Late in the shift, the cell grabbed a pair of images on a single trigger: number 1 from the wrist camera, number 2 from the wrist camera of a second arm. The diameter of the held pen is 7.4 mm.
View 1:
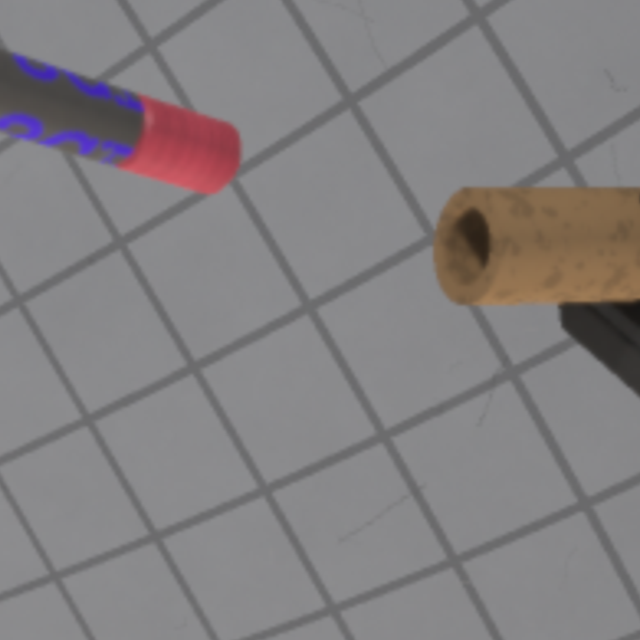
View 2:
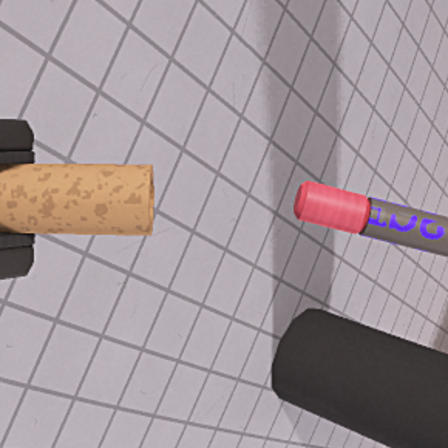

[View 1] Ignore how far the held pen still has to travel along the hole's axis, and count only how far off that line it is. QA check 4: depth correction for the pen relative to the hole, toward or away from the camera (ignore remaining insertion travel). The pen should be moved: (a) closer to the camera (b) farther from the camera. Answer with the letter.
a
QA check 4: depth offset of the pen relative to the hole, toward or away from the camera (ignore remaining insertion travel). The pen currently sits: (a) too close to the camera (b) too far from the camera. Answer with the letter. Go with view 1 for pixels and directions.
b
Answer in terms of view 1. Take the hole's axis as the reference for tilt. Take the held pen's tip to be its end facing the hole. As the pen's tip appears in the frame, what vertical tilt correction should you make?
Tip tilted up
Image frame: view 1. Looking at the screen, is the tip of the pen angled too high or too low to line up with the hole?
Too low
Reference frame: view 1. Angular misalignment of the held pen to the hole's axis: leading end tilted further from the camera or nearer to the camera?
Further
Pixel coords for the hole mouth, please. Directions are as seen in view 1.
(467, 246)
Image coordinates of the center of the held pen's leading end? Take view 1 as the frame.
(224, 160)
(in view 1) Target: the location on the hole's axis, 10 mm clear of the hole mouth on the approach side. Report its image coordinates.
(388, 246)
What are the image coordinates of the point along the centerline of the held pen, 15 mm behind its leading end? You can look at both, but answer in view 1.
(106, 124)
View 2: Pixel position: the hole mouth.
(151, 200)
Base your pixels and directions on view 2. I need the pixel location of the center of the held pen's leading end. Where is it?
(297, 198)
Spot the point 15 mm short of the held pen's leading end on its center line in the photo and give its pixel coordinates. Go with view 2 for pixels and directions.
(373, 218)
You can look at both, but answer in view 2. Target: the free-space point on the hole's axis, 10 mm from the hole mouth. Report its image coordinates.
(210, 200)
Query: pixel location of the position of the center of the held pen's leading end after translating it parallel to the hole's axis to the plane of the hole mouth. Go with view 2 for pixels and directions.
(155, 198)
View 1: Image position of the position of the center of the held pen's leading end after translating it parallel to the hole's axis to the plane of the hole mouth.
(433, 167)
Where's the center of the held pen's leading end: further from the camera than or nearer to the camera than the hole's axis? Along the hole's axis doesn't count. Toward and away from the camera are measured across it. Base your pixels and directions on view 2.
Further
